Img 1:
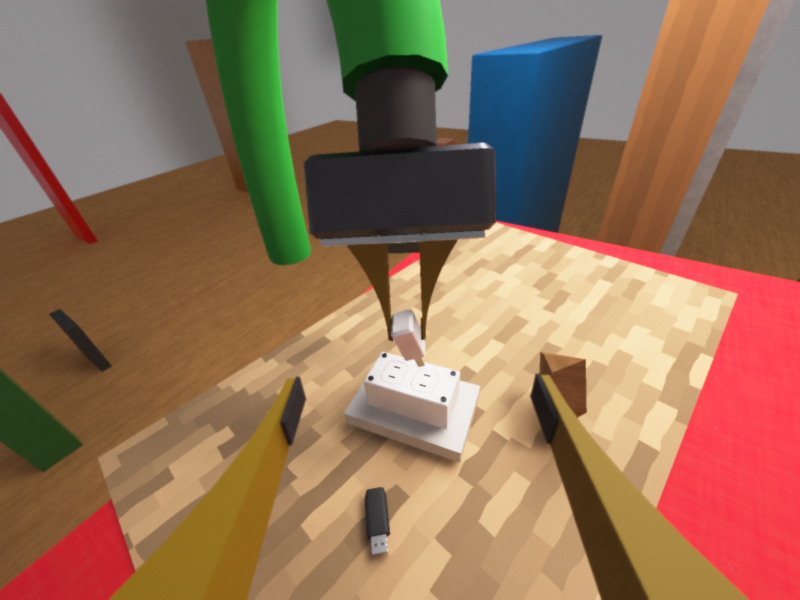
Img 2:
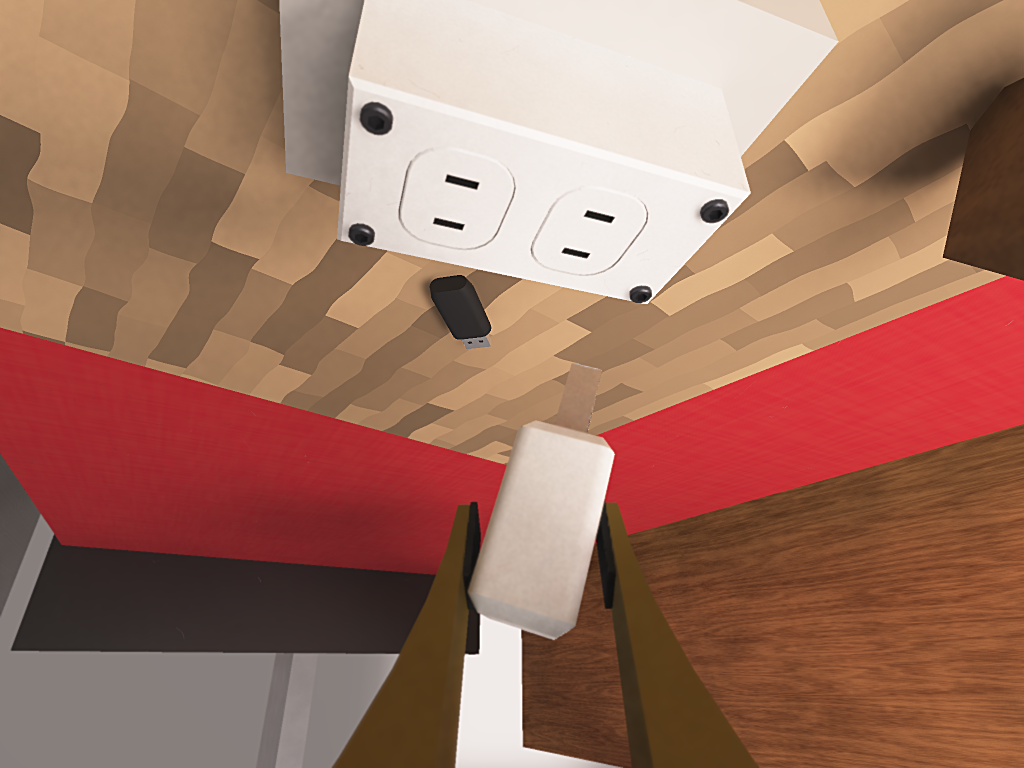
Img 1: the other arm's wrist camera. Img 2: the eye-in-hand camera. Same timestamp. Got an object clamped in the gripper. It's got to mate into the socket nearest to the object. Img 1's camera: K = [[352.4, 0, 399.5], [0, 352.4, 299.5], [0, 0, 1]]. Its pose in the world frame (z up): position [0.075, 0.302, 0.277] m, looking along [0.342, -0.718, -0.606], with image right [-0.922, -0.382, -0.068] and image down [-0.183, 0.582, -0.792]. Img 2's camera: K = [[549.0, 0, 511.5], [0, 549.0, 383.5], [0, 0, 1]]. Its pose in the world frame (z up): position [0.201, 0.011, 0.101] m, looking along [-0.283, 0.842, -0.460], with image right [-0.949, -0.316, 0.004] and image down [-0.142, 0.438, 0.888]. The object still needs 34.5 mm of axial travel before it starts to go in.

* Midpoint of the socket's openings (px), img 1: (424, 380)
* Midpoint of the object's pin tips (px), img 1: (421, 360)
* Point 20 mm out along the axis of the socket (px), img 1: (424, 366)
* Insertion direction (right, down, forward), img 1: [0.07, 0.79, 0.61]
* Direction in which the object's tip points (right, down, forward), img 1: [0.36, 0.73, 0.58]
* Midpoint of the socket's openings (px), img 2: (587, 235)
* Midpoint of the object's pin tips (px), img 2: (584, 380)
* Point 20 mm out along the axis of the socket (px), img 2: (593, 306)
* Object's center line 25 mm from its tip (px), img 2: (555, 490)
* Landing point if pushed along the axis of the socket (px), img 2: (575, 255)
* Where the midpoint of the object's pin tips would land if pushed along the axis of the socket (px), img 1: (422, 386)

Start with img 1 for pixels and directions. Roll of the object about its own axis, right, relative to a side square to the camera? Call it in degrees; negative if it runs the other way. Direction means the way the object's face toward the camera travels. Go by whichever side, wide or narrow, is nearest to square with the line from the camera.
-19

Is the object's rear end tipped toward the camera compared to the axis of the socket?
Yes

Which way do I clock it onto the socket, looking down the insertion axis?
Clockwise

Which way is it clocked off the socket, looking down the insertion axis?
Counterclockwise

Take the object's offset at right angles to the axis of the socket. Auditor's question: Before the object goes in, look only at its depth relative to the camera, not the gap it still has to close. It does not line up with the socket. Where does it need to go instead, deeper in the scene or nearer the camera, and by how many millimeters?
Deeper in the scene, 6.8 mm

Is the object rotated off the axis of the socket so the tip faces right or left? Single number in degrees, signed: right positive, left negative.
17

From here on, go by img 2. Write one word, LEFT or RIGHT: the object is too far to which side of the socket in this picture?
LEFT

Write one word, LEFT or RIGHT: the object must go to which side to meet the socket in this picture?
RIGHT
